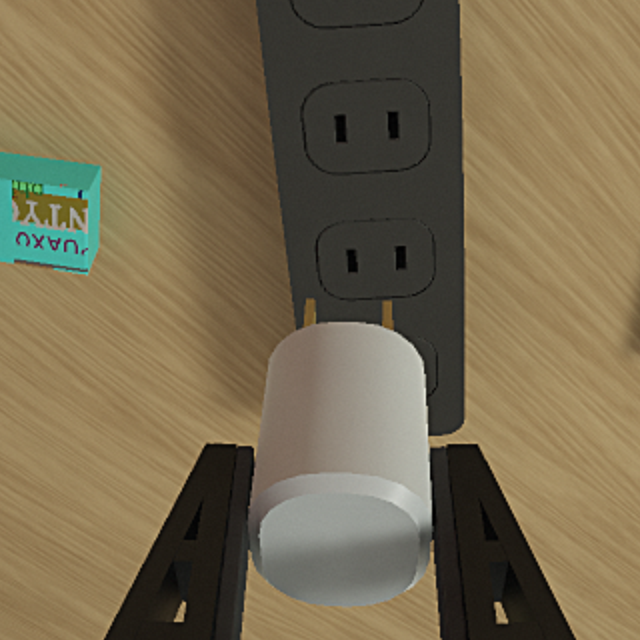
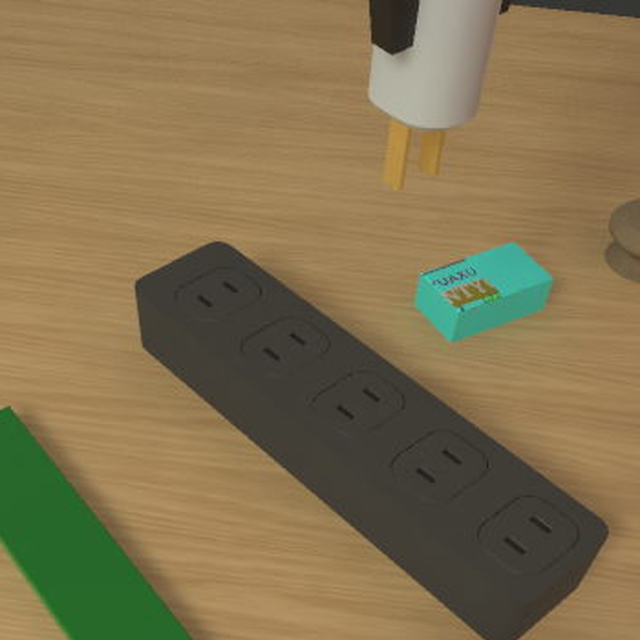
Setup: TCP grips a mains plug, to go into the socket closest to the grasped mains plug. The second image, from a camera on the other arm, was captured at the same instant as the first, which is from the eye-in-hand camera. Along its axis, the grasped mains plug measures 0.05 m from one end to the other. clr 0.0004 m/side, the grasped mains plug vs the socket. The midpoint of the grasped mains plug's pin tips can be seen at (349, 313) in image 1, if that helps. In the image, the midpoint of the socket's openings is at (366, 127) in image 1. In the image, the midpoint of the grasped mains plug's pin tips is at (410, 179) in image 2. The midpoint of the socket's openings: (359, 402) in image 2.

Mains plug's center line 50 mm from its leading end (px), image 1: (339, 554)
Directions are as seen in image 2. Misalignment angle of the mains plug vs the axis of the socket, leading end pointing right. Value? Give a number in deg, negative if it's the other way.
1
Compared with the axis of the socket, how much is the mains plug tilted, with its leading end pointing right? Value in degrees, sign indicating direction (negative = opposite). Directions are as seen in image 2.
1
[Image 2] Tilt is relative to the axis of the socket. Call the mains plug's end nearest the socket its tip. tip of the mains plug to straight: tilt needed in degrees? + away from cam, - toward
+2°
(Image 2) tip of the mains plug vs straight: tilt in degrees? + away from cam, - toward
-2°
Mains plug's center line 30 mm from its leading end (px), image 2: (430, 51)
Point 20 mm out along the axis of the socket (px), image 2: (366, 356)
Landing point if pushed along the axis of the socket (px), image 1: (349, 119)
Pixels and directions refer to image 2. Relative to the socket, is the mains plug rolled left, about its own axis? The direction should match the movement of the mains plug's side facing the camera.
Yes
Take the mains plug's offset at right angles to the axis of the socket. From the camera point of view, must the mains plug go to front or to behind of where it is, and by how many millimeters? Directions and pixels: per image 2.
To front, 1.6 mm
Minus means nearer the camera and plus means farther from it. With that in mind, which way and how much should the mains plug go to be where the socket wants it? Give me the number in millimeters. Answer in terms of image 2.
-1.6 mm
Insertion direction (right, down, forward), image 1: [0.00, -0.50, 0.87]
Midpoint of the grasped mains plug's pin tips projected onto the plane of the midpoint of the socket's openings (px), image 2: (372, 401)
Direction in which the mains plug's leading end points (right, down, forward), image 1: [0.02, -0.53, 0.85]
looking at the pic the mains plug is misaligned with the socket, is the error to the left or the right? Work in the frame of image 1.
to the left
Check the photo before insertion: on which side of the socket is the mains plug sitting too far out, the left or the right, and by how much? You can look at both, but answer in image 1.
The left, 4.1 mm
